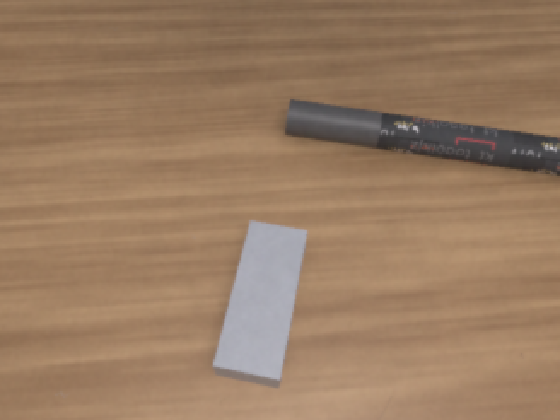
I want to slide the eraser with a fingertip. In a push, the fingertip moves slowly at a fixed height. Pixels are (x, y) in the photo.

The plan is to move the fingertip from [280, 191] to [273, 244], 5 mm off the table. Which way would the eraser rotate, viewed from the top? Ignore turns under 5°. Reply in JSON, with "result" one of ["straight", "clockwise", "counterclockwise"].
{"result": "straight"}

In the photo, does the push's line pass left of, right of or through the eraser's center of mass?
Through it
